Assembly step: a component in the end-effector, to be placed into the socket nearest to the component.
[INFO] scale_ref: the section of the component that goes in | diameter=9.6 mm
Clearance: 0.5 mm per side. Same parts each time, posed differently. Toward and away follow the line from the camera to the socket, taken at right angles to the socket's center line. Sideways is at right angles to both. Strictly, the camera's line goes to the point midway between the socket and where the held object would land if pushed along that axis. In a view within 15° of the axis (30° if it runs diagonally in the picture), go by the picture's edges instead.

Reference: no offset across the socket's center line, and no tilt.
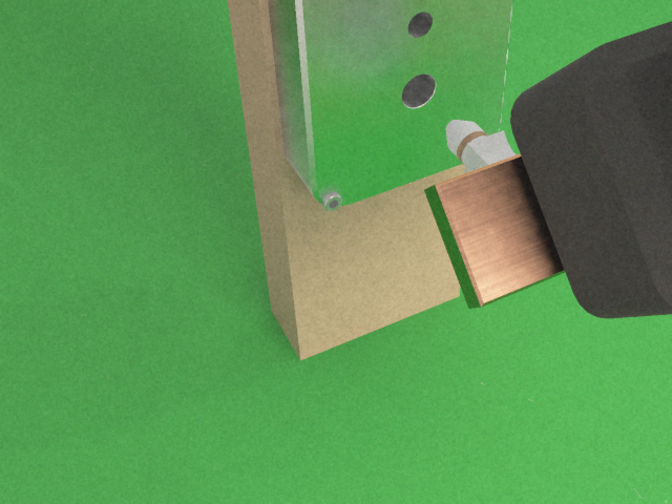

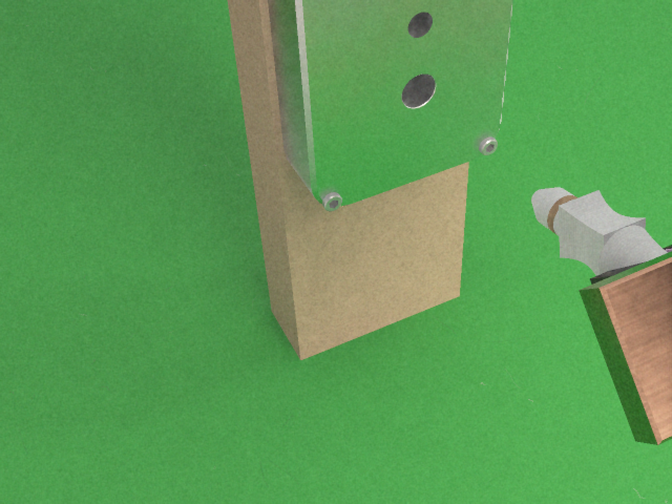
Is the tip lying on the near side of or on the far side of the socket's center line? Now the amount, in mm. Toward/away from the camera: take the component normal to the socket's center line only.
3 mm to the near side
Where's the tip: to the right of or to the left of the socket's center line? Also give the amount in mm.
3 mm right
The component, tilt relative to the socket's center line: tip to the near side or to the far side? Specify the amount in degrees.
11° to the far side
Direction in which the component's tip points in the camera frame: [-0.42, -0.44, 0.80]

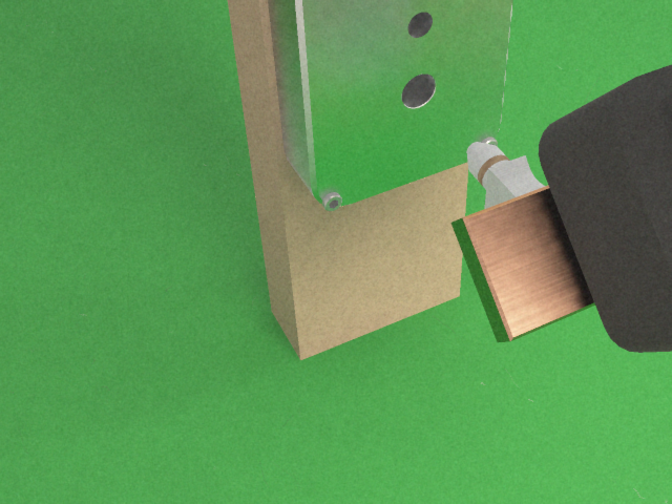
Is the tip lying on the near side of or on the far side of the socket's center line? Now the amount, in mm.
4 mm to the far side
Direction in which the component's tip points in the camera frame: [-0.42, -0.63, 0.65]

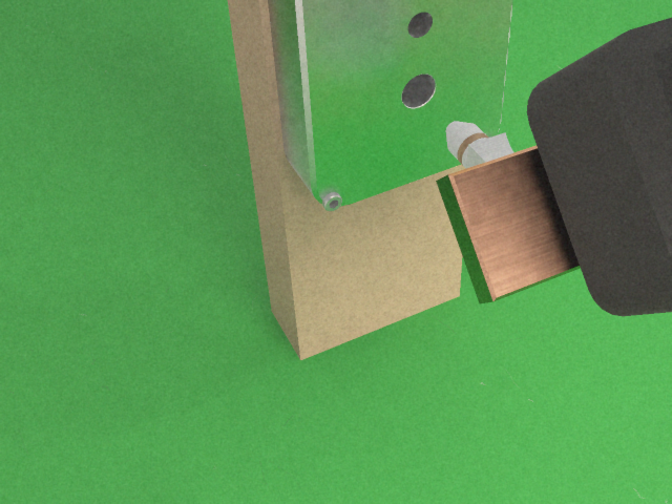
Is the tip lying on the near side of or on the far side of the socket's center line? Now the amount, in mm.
2 mm to the near side
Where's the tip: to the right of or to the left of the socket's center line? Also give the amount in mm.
0 mm
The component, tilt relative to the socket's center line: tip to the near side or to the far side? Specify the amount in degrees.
0°
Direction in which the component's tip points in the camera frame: [-0.44, -0.62, 0.65]

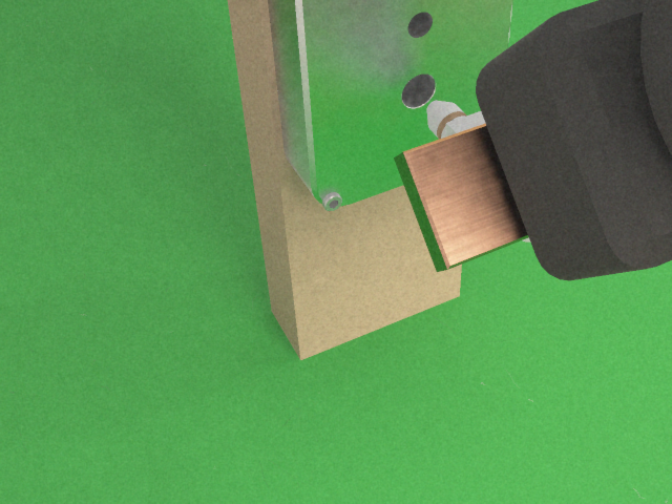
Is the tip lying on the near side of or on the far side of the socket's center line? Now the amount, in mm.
0 mm
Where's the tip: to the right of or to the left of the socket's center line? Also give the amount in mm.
0 mm
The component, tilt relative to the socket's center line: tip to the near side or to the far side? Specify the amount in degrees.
0°
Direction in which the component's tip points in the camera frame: [-0.43, -0.63, 0.65]
